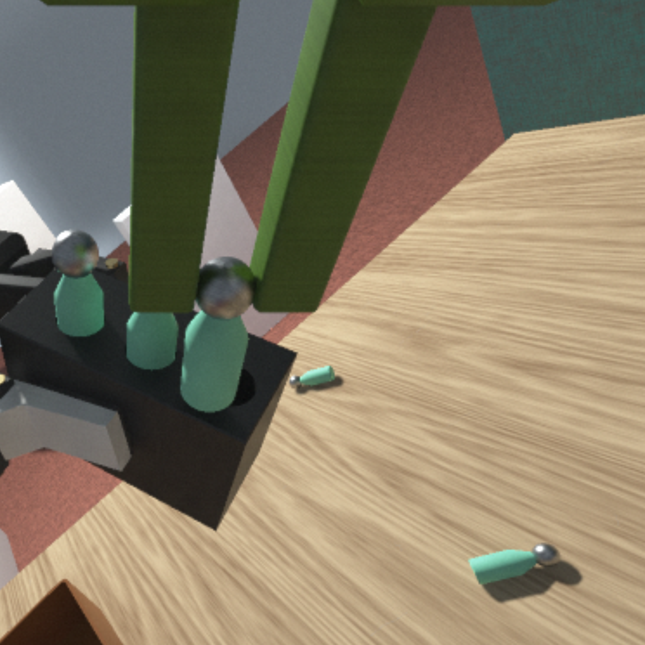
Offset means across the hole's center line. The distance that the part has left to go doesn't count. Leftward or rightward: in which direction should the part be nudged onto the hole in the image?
Rightward

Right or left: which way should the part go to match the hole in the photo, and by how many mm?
Right, 4.6 mm

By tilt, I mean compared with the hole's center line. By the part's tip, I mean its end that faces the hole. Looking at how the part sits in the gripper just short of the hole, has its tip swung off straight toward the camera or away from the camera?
Its tip has swung 3° away from the camera.

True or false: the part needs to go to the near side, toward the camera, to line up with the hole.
False

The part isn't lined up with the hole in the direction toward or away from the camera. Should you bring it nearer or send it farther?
Farther

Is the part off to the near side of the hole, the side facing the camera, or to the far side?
near
